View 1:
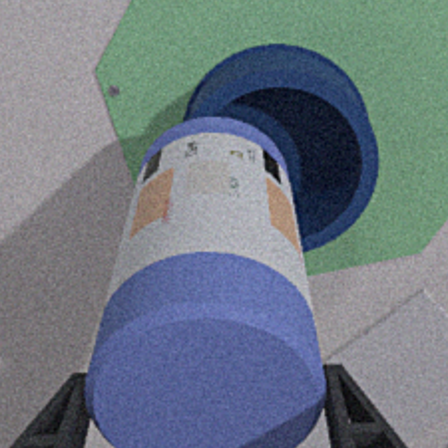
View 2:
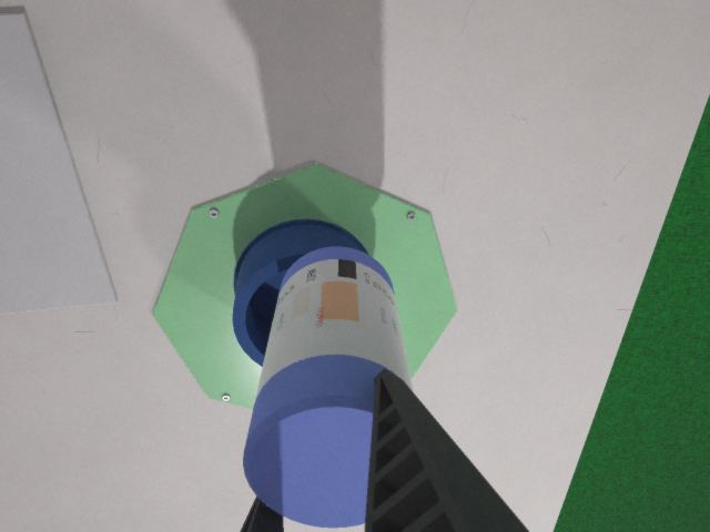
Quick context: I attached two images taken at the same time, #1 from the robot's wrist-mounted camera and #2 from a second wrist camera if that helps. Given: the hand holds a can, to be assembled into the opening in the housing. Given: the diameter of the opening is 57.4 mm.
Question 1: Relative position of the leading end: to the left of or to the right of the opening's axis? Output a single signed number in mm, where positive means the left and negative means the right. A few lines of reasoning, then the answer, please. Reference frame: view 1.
Leading end at x=213, y=182, opening at x=278, y=168
Gap along the axis ≈ 9.0 mm
Pushed straight in, it lands at x=215, y=172
Its miss has a component of 62.5 px to the left
Scale that way ≈ 2.91 px/mm
Offset = 62.5 / 2.91 = 21.5 mm
Answer: +21.5
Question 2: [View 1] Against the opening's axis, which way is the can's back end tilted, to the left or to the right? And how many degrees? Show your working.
Leading end at x=213, y=182
50 mm back along its center line: x=210, y=274
If it were straight, that would be at x=202, y=258
The difference has a component of 8.7 px to the right
At about 3.83 px/mm, that's 8.7 / 3.83 = 2.3 mm
Its back end leans asin(2.3 / 50) = 3° that way, so its leading end points to the left
Answer: right, 3 degrees
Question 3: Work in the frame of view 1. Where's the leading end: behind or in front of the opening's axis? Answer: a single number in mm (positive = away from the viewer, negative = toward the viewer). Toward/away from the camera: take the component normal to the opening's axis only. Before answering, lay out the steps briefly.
View 1: leading end at x=213, y=182, opening at x=278, y=168
View 2: leading end at x=337, y=296, opening at x=308, y=320
Let g be the gap along the axis, d the offset away from view 1's camera, and s the offset to the right in view 1
s ≈ -21.5 mm
In view 1 it looks 3.1 mm out along the axis: 0.37 g + 0.92 d + 0.12 s = 3.1
In view 2 it looks -9.1 mm out along the axis: 0.57 g - 0.57 d + 0.59 s = -9.1
Solving: g = 8.9 mm, d = 2.6 mm
Answer: +2.6
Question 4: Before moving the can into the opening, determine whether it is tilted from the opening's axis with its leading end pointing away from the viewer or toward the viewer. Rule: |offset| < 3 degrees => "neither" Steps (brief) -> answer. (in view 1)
If it were straight, the can would be seen about 23° from end-on
It's seen about 29° from end-on
Its back end leans 29 - 23 = 6° away from the viewer, so its leading end points toward the viewer
Answer: toward
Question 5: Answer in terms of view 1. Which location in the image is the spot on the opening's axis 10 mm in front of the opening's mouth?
x=279, y=179
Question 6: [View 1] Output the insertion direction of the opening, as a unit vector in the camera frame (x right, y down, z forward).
[0.02, -0.36, 0.93]
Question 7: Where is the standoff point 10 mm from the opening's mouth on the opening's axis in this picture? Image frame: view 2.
x=309, y=332
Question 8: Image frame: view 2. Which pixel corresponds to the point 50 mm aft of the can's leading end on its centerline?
x=336, y=368
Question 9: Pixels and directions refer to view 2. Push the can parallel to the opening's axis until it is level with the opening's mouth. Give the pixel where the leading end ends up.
x=335, y=285
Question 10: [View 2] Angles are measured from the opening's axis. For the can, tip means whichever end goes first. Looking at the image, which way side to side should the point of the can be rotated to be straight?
Left
